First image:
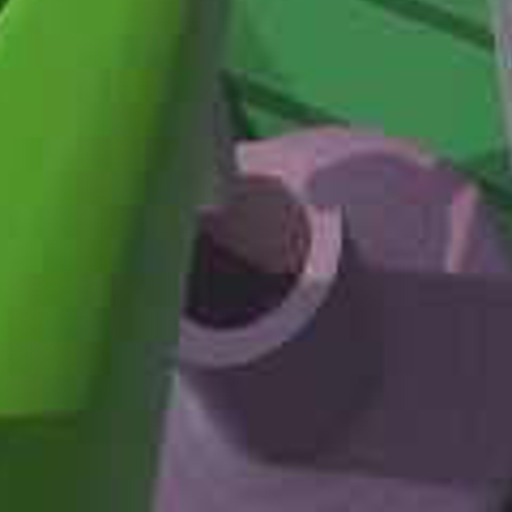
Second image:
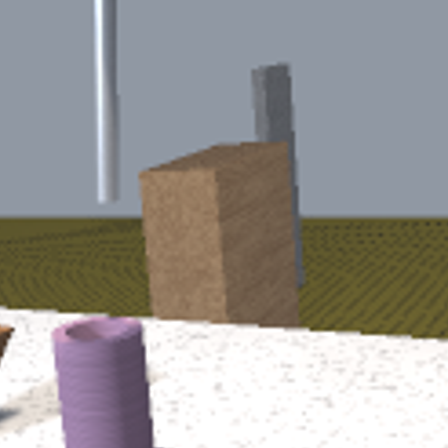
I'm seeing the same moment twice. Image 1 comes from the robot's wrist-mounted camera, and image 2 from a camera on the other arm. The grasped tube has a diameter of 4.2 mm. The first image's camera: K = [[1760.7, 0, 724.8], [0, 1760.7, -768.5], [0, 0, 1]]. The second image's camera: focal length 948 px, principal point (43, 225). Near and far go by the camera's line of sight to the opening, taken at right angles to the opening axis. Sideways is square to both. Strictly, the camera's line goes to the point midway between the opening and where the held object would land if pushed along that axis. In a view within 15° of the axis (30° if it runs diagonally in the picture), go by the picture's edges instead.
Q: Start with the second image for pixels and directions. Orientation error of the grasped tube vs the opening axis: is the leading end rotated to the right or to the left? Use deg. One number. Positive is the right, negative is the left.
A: -5
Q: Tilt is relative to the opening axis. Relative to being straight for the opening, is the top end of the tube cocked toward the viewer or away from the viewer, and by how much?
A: Away from the viewer, 4°
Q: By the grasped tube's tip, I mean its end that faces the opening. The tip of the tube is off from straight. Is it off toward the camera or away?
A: toward
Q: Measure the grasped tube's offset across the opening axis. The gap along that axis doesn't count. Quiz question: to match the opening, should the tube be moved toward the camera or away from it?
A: Away from it
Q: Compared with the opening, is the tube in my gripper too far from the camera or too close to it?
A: It's too close to the camera.
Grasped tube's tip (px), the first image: (211, 184)
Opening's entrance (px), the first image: (238, 249)
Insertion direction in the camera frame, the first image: [0.00, 0.74, 0.67]
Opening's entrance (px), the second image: (97, 329)
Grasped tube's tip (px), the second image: (107, 200)
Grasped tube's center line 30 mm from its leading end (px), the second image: (105, 37)
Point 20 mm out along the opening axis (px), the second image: (86, 228)
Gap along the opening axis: 25.1 mm
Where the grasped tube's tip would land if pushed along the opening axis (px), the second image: (120, 329)
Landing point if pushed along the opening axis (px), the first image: (268, 294)
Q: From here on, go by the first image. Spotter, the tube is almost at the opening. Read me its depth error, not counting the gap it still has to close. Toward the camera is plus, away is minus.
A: +4.8 mm
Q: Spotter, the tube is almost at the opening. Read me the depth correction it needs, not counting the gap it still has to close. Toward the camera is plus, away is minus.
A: -4.8 mm
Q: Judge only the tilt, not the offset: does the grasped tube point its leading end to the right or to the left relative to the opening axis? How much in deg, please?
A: Hard to tell from this view: somewhere between 18° left and 22° right. I'd look again from closer, or from another side.
